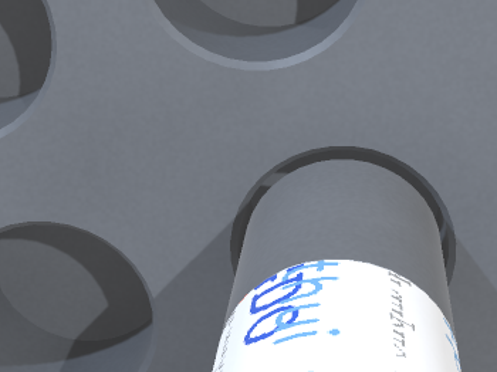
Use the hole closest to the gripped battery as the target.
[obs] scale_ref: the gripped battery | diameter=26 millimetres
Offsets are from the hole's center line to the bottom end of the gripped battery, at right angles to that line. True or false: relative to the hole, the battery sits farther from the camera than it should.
False
